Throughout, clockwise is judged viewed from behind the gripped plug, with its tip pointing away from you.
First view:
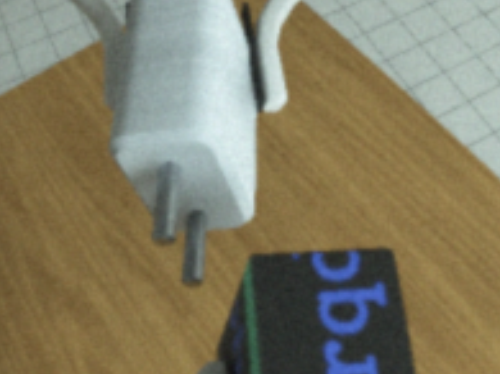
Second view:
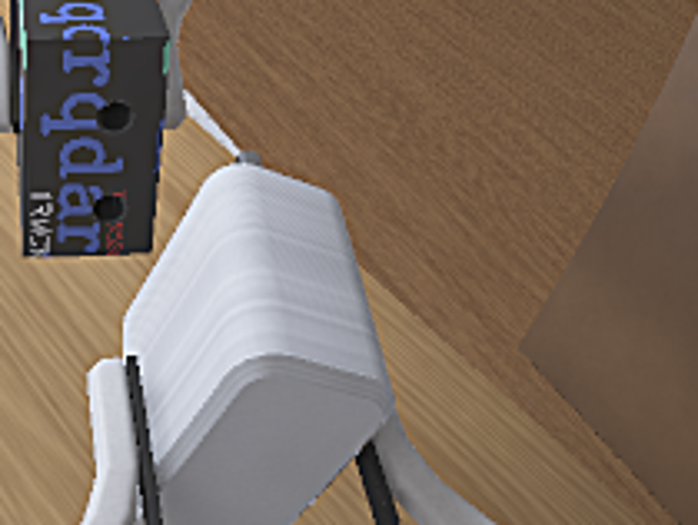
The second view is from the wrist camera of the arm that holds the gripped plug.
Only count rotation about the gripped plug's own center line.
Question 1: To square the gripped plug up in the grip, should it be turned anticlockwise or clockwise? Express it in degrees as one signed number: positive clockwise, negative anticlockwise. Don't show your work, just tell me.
-21

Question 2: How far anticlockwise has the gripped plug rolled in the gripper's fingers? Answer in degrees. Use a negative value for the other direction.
-21

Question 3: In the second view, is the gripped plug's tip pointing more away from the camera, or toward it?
away
